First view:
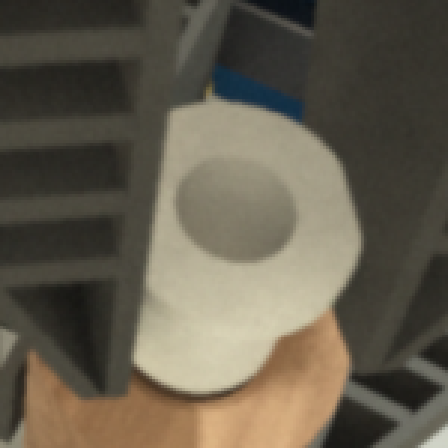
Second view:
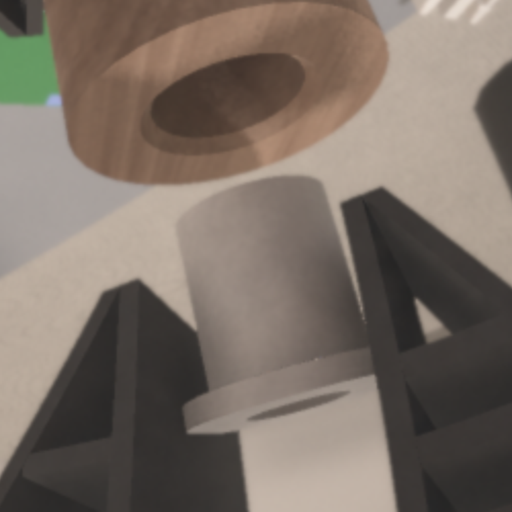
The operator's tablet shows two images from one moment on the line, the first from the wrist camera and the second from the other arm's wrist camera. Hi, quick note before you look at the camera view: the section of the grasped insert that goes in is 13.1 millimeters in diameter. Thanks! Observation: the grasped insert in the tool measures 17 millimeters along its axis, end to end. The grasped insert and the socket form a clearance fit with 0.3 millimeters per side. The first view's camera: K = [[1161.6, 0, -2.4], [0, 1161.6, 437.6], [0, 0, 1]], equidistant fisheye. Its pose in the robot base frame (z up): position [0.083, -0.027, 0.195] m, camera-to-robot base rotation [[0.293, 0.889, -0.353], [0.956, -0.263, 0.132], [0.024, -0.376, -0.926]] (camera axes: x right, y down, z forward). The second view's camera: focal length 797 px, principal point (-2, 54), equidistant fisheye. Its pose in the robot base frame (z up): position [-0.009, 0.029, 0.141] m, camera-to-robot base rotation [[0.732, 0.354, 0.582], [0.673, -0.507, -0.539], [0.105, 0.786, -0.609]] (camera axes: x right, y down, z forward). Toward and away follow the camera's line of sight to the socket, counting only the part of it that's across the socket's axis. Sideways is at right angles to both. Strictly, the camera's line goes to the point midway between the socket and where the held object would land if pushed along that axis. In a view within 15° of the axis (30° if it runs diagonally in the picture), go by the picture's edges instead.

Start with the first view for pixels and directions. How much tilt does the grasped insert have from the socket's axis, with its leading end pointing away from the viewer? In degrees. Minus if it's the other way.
0
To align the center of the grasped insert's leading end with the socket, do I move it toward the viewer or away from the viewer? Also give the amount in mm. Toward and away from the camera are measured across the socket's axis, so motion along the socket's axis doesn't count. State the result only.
away, 3.4 mm
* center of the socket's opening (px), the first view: (194, 324)
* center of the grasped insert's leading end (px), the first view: (196, 316)
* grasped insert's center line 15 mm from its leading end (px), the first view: (231, 221)
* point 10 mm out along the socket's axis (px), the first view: (214, 270)
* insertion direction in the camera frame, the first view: [0.00, 0.34, 0.94]
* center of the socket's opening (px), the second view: (232, 108)
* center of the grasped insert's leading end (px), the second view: (250, 211)
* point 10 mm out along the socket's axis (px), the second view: (263, 216)
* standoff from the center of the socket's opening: 8.1 mm
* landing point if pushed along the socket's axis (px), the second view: (227, 128)
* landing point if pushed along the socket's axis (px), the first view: (181, 357)
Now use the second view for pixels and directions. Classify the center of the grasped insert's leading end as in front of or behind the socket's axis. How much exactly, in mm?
behind, 3.3 mm
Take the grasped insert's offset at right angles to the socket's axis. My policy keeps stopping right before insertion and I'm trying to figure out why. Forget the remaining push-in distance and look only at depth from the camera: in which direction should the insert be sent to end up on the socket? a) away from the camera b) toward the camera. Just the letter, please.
b
